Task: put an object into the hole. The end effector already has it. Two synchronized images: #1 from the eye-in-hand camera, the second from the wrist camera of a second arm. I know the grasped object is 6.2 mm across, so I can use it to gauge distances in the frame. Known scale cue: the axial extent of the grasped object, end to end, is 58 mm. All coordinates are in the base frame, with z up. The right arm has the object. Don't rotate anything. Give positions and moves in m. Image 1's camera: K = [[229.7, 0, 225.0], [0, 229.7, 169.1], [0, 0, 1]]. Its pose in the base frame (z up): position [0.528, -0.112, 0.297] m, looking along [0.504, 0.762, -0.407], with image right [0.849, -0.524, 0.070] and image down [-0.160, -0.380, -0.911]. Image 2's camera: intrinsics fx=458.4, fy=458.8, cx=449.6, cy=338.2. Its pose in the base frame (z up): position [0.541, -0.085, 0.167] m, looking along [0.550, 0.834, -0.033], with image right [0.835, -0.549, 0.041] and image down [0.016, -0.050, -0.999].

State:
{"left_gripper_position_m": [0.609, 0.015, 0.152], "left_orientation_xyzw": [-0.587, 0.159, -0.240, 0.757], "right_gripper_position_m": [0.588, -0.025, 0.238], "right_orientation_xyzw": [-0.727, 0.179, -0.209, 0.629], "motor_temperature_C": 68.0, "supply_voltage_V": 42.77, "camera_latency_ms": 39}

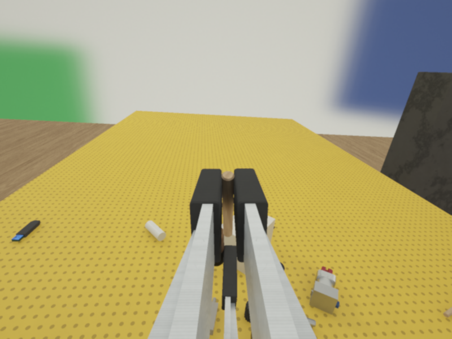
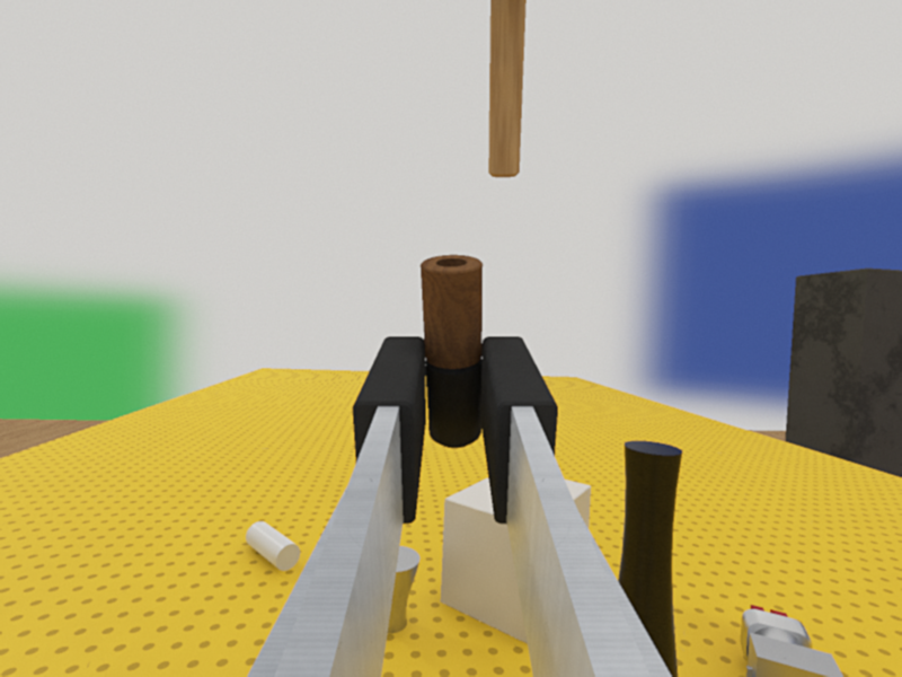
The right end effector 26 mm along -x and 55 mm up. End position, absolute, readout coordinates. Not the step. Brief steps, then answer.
Now at [0.588, -0.025, 0.238]
Move by [-0.026, 0.000, 0.055]
x: 0.588 - 0.026 = 0.562
y: -0.025 + 0.000 = -0.025
z: 0.238 + 0.055 = 0.293
Final answer: [0.562, -0.025, 0.293]

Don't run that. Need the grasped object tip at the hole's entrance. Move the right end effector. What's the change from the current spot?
[0.002, 0.020, -0.015]
